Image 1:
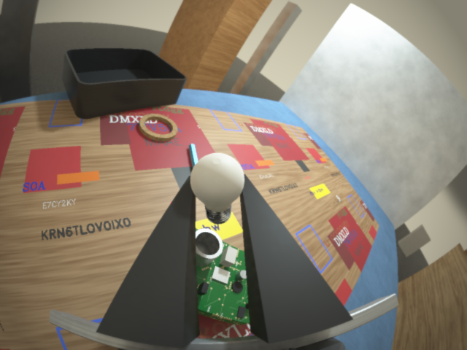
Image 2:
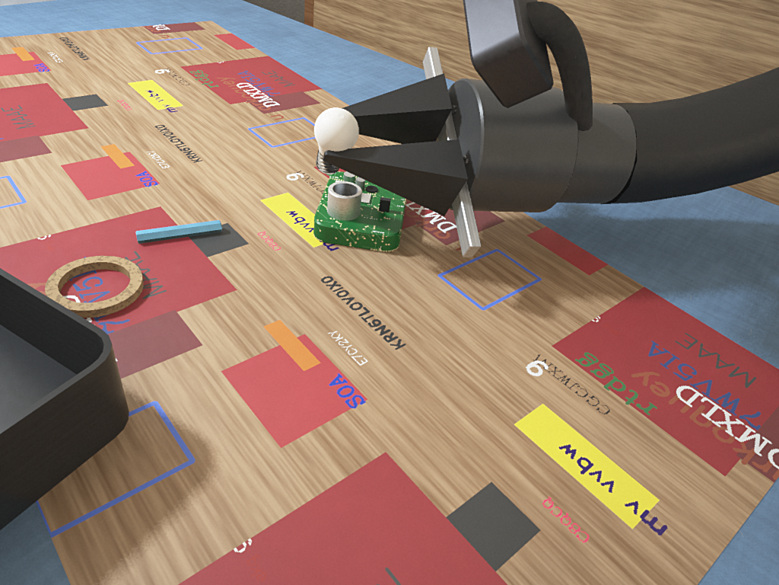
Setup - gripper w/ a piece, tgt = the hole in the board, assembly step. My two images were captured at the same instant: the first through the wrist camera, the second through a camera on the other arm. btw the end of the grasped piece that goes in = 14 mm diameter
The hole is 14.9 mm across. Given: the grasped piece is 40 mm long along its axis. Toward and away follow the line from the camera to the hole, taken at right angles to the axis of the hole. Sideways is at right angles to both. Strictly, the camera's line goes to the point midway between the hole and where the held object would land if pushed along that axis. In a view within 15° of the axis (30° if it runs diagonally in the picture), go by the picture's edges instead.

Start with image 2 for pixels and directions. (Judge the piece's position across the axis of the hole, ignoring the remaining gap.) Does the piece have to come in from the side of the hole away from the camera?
No
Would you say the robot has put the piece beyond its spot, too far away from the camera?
No
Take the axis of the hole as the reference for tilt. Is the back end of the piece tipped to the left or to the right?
right
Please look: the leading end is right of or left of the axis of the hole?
left
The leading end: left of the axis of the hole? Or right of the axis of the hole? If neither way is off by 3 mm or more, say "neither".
left
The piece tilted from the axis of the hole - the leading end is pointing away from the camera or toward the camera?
away
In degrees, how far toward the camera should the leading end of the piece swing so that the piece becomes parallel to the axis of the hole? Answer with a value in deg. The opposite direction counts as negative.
25.2
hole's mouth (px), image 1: (207, 243)
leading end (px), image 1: (218, 213)
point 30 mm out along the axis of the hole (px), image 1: (232, 218)
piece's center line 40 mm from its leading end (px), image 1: (216, 161)
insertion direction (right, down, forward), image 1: [-0.48, 0.64, 0.60]
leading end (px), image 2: (327, 164)
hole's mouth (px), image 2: (345, 189)
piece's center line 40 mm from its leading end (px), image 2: (340, 116)
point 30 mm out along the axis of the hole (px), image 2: (349, 141)
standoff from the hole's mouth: 15.6 mm
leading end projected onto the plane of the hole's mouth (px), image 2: (326, 189)
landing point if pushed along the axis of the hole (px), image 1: (207, 226)
